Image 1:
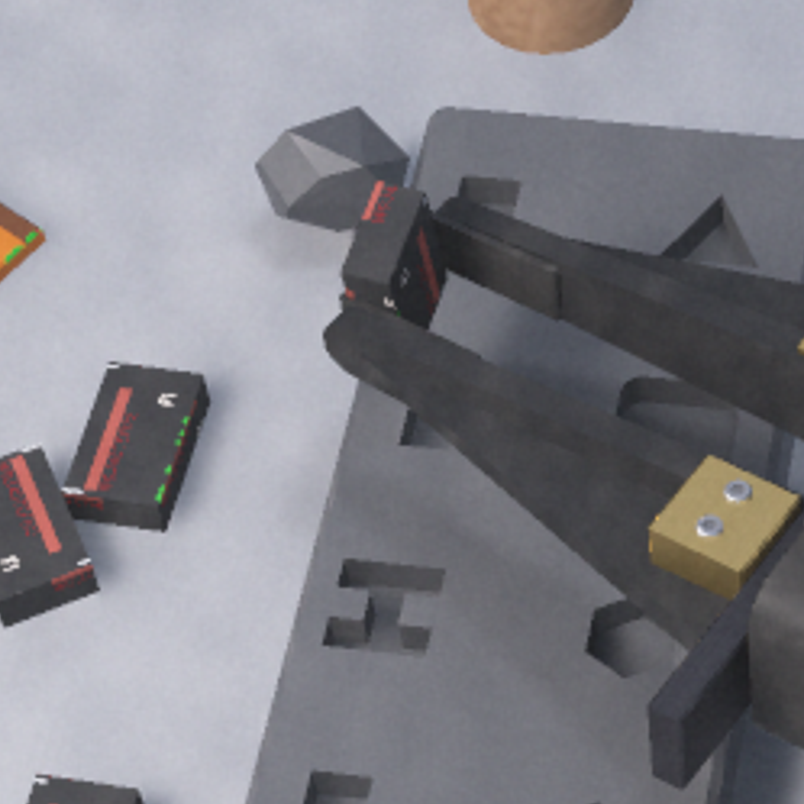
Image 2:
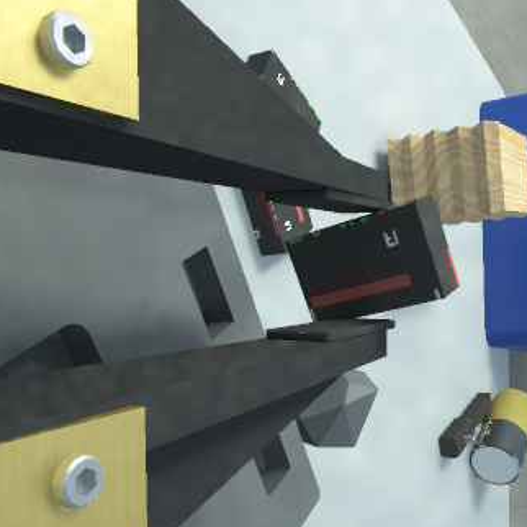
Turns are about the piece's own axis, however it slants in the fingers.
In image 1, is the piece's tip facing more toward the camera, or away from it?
Away
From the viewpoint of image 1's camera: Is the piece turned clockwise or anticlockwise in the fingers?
Anticlockwise
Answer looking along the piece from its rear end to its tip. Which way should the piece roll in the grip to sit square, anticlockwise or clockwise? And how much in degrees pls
Clockwise, 15 degrees
